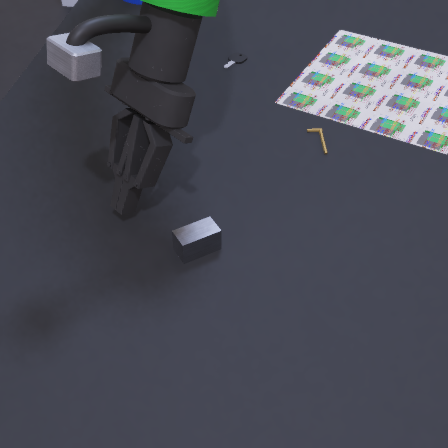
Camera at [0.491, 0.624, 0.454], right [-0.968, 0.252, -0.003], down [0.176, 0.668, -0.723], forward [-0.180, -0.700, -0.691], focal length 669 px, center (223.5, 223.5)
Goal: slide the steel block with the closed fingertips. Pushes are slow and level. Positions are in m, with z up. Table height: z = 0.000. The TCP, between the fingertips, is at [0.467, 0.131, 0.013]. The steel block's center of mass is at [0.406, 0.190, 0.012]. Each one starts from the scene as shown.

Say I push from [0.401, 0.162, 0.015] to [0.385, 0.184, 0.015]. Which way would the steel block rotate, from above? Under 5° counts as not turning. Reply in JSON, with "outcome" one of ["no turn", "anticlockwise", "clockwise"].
{"outcome": "clockwise"}

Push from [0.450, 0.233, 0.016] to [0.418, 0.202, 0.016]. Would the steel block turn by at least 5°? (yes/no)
no
